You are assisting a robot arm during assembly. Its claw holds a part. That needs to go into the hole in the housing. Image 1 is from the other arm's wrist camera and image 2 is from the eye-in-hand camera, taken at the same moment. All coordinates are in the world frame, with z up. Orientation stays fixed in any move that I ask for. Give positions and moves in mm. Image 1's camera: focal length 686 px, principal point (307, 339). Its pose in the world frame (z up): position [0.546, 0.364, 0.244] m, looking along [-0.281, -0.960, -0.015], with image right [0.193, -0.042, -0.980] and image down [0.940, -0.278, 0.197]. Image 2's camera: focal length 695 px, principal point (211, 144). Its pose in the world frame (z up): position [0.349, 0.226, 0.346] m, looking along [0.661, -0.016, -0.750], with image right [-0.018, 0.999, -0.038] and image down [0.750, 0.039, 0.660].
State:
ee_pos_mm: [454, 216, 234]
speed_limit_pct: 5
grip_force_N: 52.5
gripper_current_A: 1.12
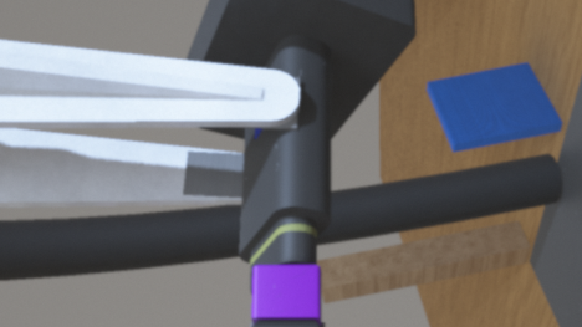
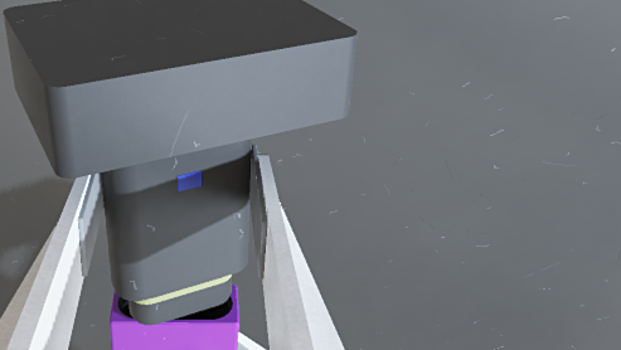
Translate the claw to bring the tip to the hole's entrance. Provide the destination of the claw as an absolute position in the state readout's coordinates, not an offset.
[456, 214, 233]
